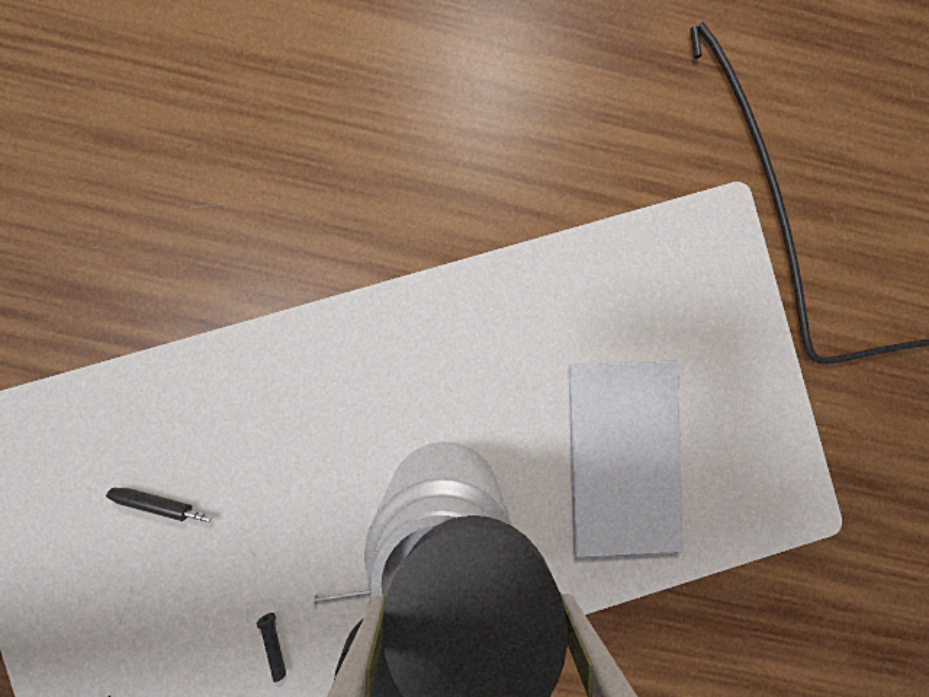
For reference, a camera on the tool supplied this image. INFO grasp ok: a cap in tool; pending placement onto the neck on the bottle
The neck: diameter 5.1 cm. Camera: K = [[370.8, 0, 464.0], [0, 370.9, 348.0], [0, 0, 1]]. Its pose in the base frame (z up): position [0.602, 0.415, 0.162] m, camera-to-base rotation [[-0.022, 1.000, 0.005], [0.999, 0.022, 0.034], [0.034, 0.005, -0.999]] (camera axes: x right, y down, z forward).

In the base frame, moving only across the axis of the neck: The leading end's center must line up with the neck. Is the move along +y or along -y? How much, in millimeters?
12.2 mm -y

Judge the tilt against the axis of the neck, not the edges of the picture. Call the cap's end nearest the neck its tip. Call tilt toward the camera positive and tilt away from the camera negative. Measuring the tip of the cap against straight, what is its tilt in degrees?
-13°

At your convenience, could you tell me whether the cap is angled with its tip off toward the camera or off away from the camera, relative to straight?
Away

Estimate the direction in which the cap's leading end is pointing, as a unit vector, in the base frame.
[0.22, 0.09, -0.97]

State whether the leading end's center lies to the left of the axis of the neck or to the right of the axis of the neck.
Right

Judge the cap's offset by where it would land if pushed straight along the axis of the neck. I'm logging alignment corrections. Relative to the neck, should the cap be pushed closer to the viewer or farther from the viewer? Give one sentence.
It should be pushed closer to the viewer.

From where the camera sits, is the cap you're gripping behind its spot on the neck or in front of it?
Behind

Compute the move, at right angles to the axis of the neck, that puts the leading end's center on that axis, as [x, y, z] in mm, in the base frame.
[-1.7, -12.2, 0.0]

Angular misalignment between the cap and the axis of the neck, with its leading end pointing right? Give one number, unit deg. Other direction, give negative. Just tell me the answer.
+5

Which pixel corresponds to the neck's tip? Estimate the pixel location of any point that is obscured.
x=439, y=583

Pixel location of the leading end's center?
x=475, y=602

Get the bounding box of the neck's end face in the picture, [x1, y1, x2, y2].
[371, 515, 507, 650]

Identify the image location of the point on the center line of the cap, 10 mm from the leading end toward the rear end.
x=474, y=617

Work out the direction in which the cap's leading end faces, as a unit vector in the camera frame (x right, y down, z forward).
[0.05, 0.22, 0.97]

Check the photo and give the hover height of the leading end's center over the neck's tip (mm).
7.8

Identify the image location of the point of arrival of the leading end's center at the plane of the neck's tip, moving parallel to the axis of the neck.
x=473, y=587

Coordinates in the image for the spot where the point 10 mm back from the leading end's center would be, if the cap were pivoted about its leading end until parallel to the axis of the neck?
x=477, y=625
